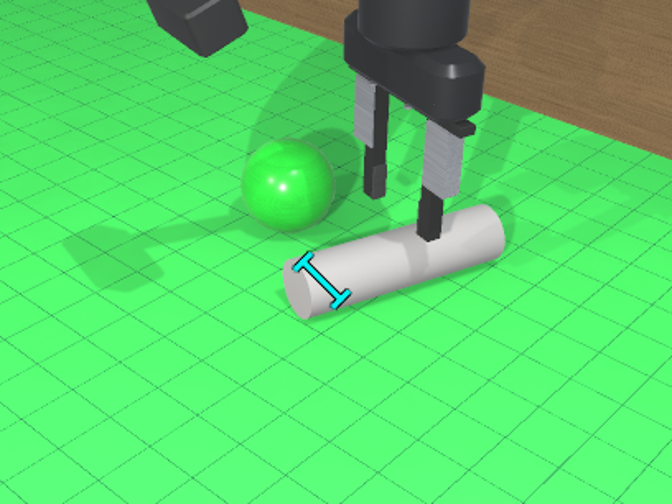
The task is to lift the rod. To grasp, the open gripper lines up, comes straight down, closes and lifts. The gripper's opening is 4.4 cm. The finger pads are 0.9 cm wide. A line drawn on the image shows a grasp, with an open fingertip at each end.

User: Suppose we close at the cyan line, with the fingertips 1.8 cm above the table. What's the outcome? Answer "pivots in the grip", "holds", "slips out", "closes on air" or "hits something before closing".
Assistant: holds
